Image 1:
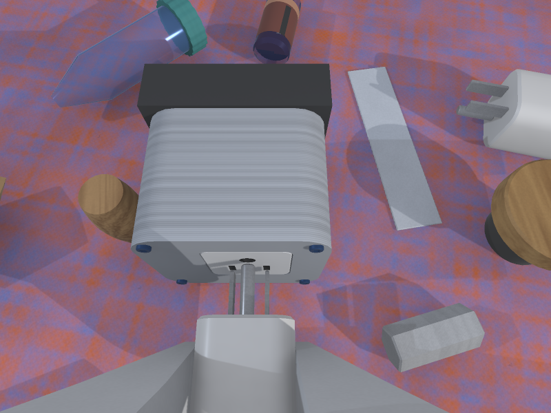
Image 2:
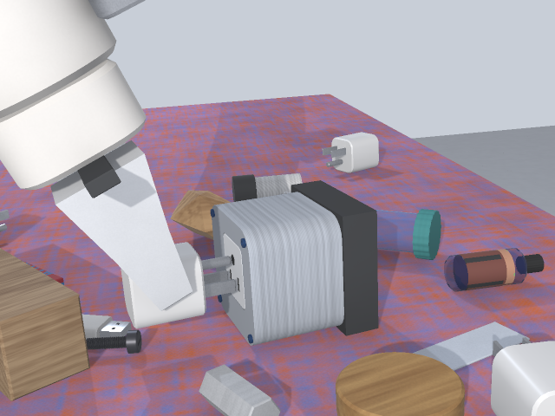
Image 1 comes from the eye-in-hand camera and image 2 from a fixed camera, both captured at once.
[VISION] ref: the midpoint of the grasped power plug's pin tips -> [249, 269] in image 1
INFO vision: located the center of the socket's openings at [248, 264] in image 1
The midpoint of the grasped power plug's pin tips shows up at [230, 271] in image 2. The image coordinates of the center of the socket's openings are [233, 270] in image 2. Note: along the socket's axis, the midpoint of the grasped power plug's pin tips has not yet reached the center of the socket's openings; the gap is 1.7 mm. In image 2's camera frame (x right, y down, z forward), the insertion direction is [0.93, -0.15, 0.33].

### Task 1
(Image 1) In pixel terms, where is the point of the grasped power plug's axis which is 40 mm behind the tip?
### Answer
[245, 394]
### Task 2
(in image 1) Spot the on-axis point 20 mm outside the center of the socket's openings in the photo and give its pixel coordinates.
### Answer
[246, 322]
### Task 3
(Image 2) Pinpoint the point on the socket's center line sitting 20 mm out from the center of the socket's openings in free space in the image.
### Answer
[195, 278]
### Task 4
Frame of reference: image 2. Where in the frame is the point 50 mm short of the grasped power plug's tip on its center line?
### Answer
[130, 290]
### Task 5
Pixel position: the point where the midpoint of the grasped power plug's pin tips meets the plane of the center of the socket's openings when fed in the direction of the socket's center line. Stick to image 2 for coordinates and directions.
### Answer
[234, 270]
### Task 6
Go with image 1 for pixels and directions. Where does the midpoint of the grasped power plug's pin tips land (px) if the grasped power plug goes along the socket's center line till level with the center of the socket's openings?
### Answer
[249, 264]
